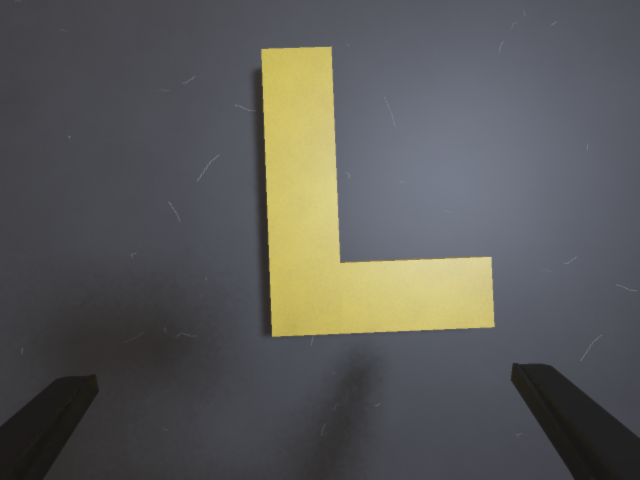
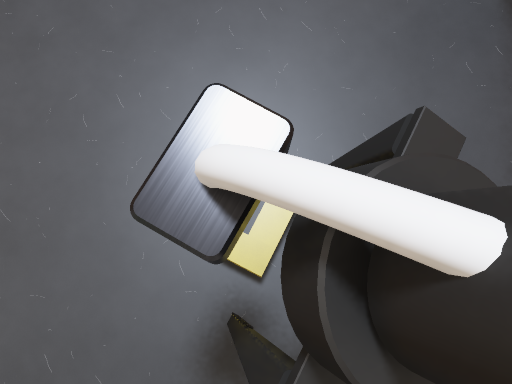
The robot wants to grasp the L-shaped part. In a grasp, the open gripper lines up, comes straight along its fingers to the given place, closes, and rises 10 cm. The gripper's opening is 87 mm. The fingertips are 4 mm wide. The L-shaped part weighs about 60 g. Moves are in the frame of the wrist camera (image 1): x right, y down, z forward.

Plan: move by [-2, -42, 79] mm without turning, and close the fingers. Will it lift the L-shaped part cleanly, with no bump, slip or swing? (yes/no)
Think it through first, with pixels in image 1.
Open fingertips: [186, 206] and [425, 200]
Their height above the table: 12 mm
Way in: clear.
The fingers overlap it by 6 mm from their tips.
Width at the pads: 24 mm
Once gripped, the pads press on it head-on.
Weight: about 60 g
Center of mass: [340, 227]
The pads can hold that.
Answer: yes
